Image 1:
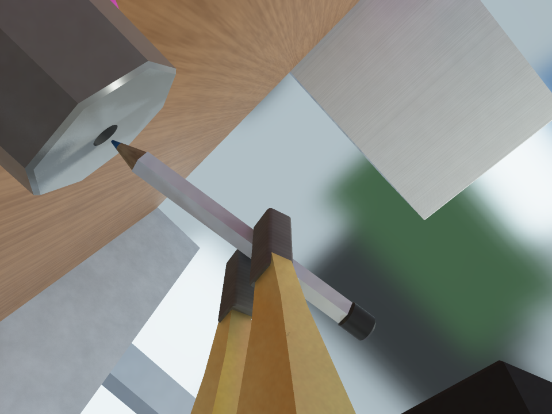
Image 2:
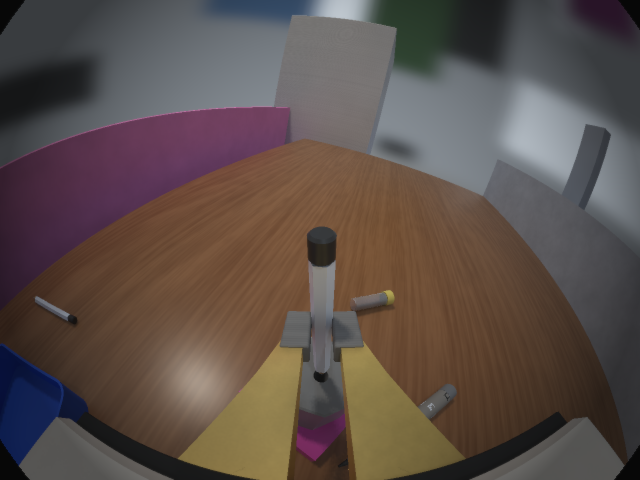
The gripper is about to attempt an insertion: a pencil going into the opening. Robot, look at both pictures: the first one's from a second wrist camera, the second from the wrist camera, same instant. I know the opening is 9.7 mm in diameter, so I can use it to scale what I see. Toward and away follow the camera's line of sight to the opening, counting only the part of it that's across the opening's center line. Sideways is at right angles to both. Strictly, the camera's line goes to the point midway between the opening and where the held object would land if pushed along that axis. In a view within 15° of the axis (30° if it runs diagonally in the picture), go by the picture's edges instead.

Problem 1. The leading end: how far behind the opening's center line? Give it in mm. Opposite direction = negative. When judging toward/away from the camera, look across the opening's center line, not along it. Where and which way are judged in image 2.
+0.1

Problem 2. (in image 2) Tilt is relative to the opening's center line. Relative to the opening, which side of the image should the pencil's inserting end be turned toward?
Left

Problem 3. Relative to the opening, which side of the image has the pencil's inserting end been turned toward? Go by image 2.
Right

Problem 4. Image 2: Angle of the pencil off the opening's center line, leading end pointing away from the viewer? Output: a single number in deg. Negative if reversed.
+5

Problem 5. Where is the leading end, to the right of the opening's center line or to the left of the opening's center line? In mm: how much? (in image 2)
Left, 0.1 mm
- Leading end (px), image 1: [112, 141]
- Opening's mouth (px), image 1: [105, 135]
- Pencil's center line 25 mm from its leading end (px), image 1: [175, 187]
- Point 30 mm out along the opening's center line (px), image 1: [174, 201]
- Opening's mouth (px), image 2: [321, 375]
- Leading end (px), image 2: [321, 374]
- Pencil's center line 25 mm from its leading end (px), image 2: [321, 356]
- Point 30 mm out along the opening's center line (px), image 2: [331, 354]
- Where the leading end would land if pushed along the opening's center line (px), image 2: [320, 375]
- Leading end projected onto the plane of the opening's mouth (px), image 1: [105, 135]

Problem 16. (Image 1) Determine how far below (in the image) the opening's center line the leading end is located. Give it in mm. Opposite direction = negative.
-0.1

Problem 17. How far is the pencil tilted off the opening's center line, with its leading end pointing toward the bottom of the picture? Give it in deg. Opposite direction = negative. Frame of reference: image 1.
+8

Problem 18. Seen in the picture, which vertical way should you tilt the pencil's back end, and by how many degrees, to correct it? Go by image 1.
Down, 8°
